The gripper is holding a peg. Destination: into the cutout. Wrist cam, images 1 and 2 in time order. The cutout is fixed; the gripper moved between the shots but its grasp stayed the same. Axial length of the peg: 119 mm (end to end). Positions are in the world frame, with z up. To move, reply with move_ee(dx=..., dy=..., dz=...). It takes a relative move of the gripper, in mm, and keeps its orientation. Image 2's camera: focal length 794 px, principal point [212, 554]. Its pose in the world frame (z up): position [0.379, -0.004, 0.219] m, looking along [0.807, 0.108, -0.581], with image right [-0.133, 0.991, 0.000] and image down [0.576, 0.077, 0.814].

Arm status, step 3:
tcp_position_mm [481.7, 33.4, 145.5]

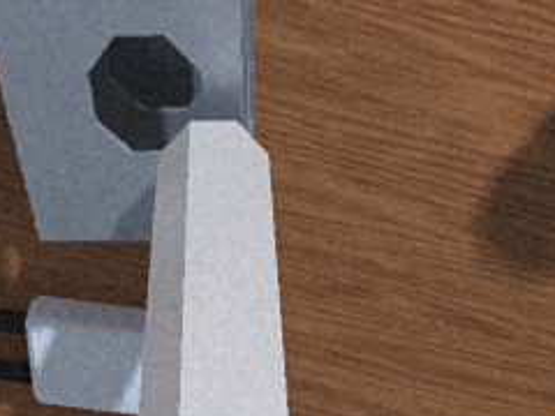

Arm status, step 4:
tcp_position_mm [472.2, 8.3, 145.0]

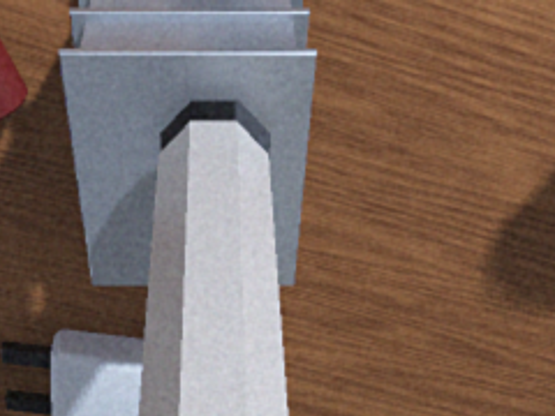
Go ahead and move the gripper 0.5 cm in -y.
move_ee(dx=0.0, dy=-5.0, dz=0.0)
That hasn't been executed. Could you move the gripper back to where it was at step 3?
move_ee(dx=9.5, dy=25.1, dz=0.5)
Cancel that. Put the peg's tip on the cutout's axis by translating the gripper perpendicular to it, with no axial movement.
move_ee(dx=0.0, dy=0.4, dz=0.0)
